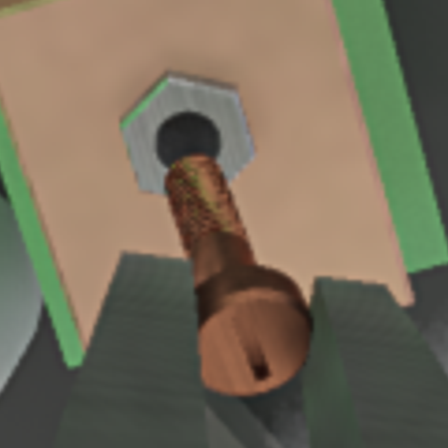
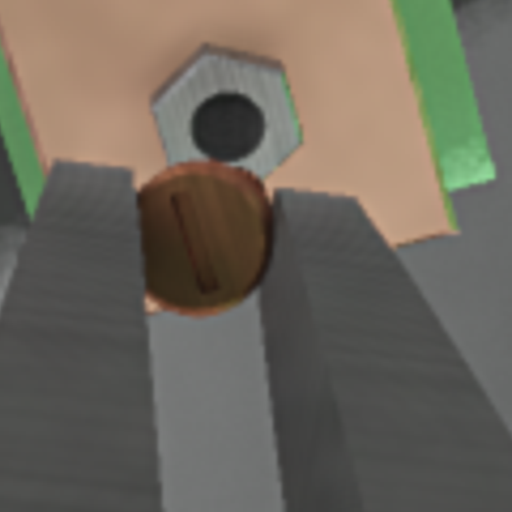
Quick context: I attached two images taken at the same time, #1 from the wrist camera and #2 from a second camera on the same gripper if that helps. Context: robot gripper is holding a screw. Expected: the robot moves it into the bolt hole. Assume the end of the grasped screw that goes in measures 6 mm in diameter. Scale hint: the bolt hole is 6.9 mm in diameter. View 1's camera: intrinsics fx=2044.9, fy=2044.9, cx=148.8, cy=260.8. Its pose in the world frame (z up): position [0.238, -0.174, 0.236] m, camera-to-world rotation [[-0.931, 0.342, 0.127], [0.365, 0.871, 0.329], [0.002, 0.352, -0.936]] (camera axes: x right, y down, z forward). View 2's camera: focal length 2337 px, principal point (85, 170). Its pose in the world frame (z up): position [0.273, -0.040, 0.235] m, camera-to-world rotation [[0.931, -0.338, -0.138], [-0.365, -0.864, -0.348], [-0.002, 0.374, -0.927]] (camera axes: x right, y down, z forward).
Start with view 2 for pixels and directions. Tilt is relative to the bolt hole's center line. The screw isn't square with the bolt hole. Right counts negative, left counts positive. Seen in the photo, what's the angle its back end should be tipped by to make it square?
-7°

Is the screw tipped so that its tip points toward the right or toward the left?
Its tip points toward the right.

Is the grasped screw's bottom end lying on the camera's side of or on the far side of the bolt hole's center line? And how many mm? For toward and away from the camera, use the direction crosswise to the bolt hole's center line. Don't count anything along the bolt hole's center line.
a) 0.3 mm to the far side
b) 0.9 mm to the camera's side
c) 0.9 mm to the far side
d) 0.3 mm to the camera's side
c

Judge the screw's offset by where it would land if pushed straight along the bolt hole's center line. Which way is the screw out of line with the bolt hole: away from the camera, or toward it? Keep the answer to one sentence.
It is out of line away from the camera.

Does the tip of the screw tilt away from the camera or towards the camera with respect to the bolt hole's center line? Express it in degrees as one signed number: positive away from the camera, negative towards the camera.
17

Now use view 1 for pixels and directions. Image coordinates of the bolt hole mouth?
(188, 143)

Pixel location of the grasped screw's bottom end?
(193, 179)

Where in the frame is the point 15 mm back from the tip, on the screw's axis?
(225, 272)

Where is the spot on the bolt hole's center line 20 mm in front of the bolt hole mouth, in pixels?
(192, 208)

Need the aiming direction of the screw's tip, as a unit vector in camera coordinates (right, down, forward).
[-0.18, -0.58, 0.79]

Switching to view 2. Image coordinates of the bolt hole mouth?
(227, 127)

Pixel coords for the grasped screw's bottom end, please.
(234, 199)

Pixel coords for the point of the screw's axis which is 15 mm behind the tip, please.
(212, 223)

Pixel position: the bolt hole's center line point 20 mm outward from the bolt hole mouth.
(241, 214)

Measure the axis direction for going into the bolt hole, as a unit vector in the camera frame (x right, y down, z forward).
[0.00, -0.37, 0.93]

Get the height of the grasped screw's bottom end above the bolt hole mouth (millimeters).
14.6

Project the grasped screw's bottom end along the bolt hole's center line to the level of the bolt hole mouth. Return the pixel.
(225, 137)

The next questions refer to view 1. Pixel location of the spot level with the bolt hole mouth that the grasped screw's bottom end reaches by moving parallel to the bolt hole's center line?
(190, 134)
